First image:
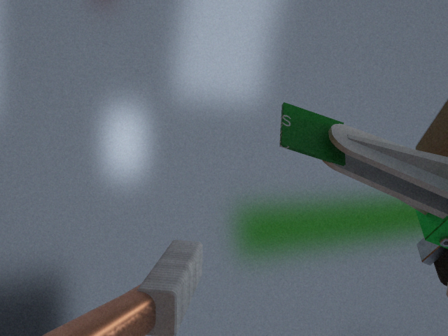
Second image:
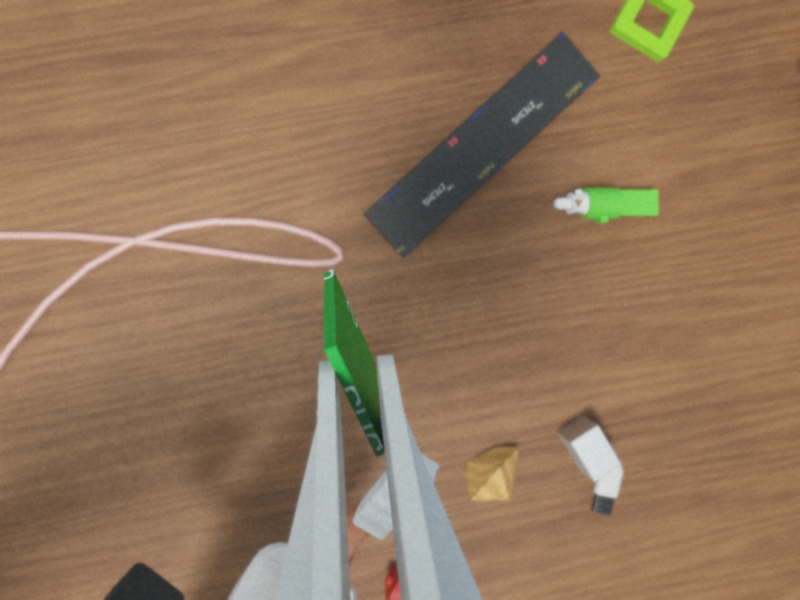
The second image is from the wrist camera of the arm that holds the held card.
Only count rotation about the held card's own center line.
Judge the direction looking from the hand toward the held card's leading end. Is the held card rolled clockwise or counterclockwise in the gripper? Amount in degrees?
counterclockwise, 17.4°
